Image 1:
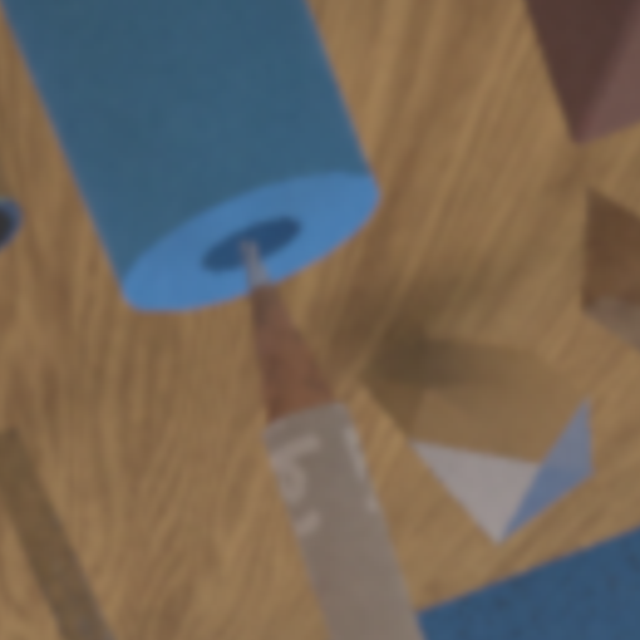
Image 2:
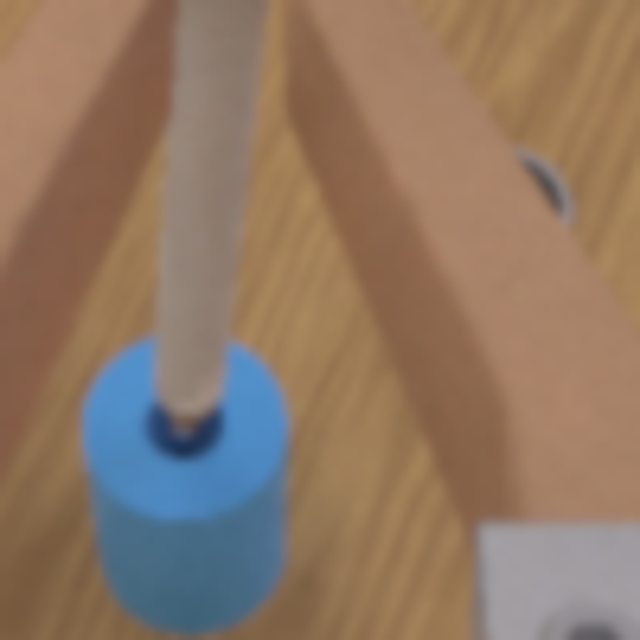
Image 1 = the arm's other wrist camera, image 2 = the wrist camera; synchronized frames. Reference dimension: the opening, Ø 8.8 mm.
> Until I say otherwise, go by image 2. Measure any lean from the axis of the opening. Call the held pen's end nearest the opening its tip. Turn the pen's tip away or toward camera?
toward

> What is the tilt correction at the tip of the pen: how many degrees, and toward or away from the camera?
2° toward the camera

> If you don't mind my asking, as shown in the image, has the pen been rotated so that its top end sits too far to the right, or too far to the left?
Its top end sits 4° too far to the right.

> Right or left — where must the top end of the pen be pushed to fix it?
It must be pushed to the left.

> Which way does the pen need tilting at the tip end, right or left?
Right

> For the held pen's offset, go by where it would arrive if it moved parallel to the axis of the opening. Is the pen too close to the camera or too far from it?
Too close
